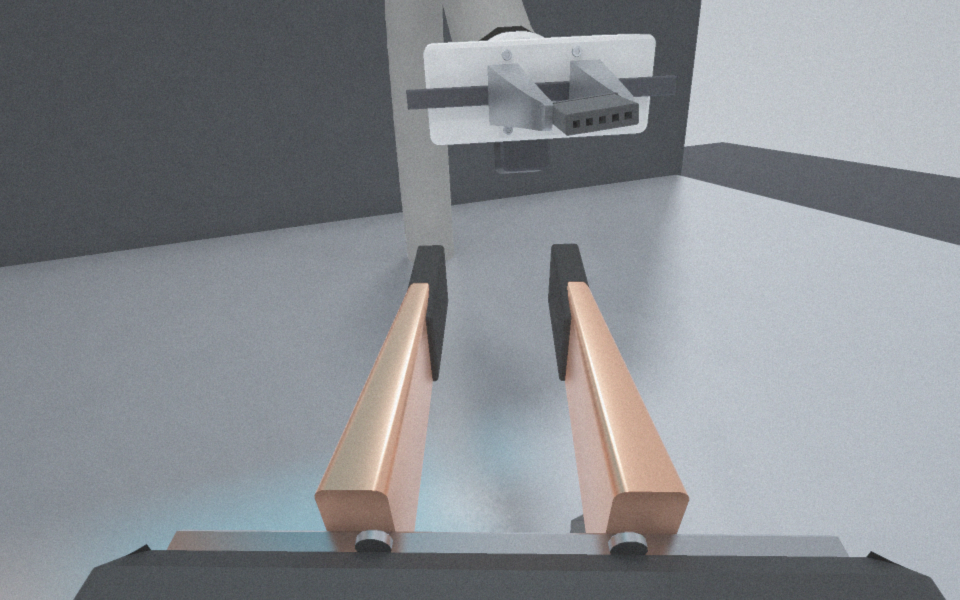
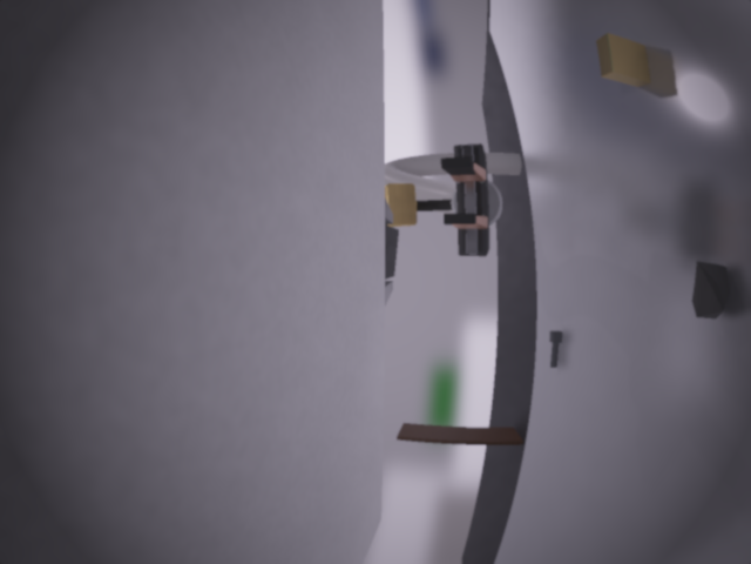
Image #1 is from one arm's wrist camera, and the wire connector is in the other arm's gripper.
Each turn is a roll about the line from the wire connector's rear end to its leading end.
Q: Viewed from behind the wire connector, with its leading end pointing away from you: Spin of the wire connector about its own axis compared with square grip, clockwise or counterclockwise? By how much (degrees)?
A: Clockwise, 5.6°
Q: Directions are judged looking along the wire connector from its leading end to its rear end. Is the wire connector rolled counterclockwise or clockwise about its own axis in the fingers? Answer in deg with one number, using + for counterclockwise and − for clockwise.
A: 5.6
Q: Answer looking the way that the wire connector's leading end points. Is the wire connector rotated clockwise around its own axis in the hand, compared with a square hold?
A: Yes
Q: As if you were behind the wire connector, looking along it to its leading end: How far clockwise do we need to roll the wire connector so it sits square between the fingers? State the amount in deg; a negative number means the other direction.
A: -5.6
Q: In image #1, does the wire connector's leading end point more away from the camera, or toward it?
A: Toward
